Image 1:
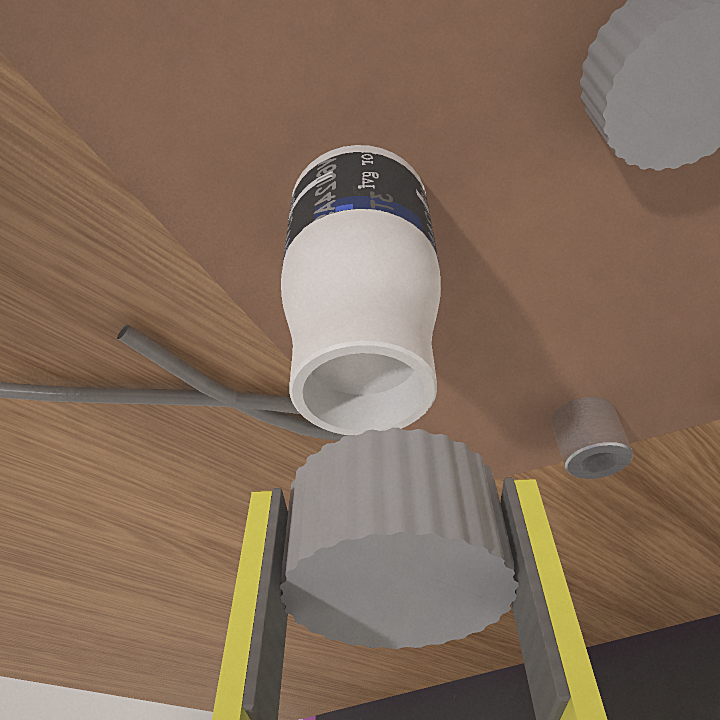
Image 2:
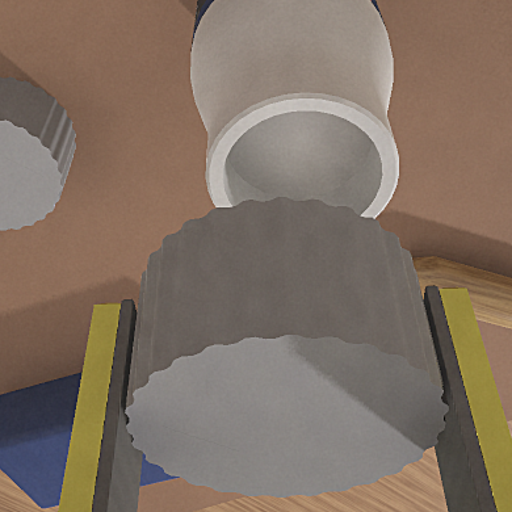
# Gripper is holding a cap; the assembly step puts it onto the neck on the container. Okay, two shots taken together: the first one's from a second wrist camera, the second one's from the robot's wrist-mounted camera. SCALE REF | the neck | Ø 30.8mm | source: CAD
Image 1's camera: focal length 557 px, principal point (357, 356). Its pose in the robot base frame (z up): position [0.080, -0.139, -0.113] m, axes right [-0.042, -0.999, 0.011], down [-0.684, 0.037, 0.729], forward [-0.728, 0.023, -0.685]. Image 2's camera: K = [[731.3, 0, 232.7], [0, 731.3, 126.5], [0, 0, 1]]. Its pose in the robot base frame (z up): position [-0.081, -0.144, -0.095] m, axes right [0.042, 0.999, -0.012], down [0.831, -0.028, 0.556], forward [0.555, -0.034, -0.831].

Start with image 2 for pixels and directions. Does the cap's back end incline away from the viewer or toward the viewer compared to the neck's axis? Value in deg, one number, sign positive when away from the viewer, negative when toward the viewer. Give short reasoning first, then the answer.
Leading end at (278, 293)
10 mm back along its center line: (281, 360)
If it were straight, that would be at (281, 354)
The difference has a component of 6.2 px away from the viewer
At about 5.43 px/mm, that's 6.2 / 5.43 = 1.1 mm
Its back end leans asin(1.1 / 10) = 6° that way, so its leading end points toward the viewer
Answer: +6
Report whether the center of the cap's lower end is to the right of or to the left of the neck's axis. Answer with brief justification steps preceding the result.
Leading end at (278, 293), neck at (302, 177)
Gap along the axis ≈ 24.0 mm
Pushed straight on, it lands at (272, 180)
Its miss has a component of 30.2 px to the left
Scale that way ≈ 6.31 px/mm
Offset = 30.2 / 6.31 = 4.8 mm
Answer: Left
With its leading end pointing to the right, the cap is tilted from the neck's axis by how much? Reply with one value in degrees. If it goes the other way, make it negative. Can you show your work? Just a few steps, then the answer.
Leading end at (278, 293)
10 mm back along its center line: (281, 360)
If it were straight, that would be at (281, 354)
The difference has a component of 0.0 px to the left
At about 8.27 px/mm, that's 0.0 / 8.27 = 0.0 mm
Its back end leans asin(0.0 / 10) = 0° that way
Answer: 0
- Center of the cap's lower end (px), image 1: (392, 496)
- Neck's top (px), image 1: (363, 394)
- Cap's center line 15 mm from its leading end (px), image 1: (397, 576)
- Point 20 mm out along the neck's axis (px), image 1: (365, 479)
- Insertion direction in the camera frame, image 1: [-0.01, -0.73, 0.68]
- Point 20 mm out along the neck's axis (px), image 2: (312, 268)
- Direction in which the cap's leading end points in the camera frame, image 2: [0.00, -0.65, 0.76]
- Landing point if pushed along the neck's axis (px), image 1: (386, 392)
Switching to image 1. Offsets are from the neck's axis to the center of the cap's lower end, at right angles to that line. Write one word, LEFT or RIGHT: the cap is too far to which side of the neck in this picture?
RIGHT
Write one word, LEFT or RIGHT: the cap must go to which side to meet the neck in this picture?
LEFT
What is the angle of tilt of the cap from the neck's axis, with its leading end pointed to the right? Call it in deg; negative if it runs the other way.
0
